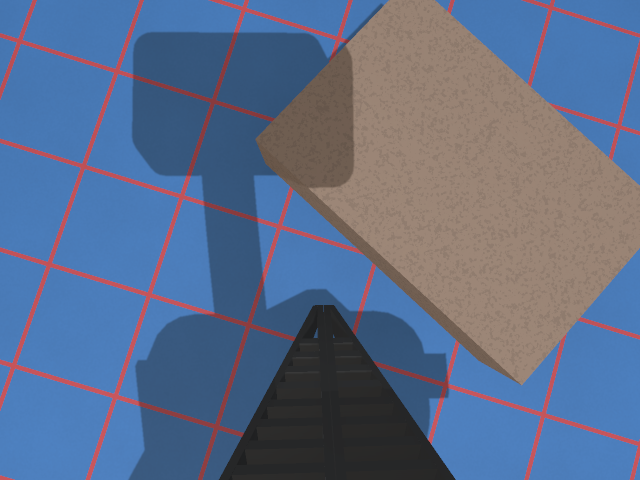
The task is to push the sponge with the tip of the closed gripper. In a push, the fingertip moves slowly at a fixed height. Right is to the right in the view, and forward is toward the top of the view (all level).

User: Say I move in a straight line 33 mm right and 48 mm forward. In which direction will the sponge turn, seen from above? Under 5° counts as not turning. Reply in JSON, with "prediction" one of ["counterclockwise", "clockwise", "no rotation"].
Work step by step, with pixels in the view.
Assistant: The push goes from [323, 314] to [433, 153].
In the view, it goes mostly up.
The center of mass is at [447, 185].
The push's line passes left of the center of mass.
Pushing up, left of the center of mass, turns it clockwise.
Answer: {"prediction": "clockwise"}
